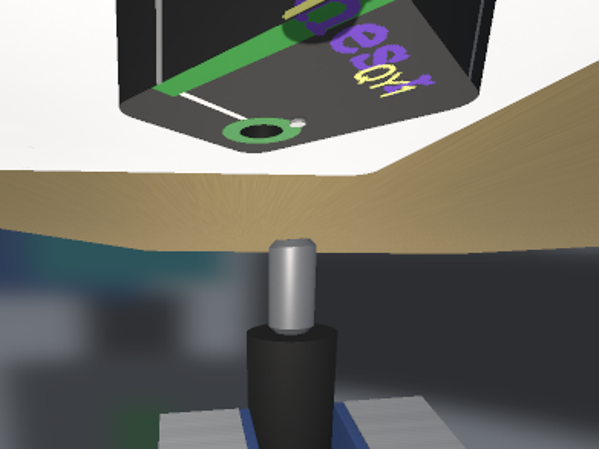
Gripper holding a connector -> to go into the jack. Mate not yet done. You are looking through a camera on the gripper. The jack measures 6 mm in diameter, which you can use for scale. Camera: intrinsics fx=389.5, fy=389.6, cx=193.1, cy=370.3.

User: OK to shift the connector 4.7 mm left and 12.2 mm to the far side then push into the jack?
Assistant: Not yet. Tilt the connector's rear end 4° left and 4° to the near side, pivoting on its tip. Then make that move, and slide it straight in.

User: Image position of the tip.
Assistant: (292, 239)

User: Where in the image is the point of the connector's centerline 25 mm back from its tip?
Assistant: (289, 431)

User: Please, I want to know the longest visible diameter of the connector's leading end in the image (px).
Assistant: 34 px

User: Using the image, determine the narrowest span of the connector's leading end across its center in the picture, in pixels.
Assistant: 0 px

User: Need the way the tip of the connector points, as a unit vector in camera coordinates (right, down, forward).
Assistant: [-0.06, -0.95, -0.31]

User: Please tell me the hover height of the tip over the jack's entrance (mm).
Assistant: 14.9 mm

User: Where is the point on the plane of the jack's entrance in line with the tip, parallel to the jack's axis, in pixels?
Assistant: (303, 92)

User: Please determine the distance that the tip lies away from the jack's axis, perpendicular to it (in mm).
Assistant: 13.0 mm
